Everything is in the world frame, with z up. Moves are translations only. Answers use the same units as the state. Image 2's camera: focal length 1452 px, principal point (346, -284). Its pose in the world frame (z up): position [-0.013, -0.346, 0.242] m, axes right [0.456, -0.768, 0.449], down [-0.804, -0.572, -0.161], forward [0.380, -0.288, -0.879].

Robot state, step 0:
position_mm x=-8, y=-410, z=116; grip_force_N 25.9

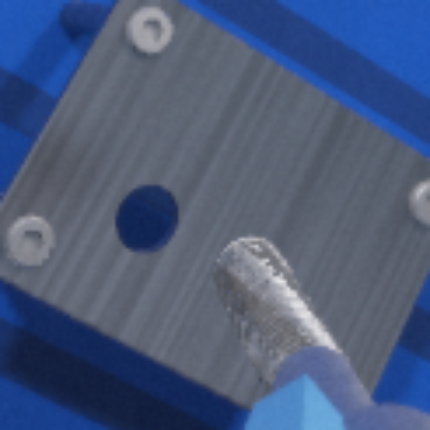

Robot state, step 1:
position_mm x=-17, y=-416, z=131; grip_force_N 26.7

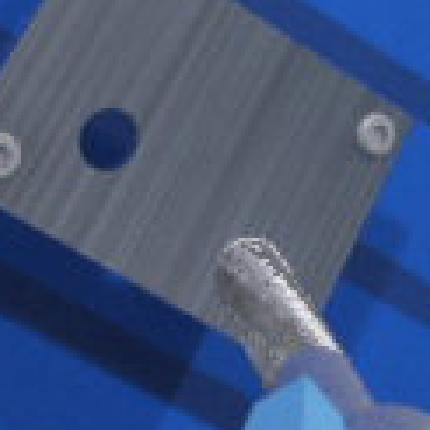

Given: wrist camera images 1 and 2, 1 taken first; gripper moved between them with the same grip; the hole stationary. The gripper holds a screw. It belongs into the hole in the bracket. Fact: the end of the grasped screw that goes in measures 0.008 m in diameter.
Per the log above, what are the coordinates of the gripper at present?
x=-17, y=-416, z=131
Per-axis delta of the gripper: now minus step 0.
x=-9, y=-6, z=15
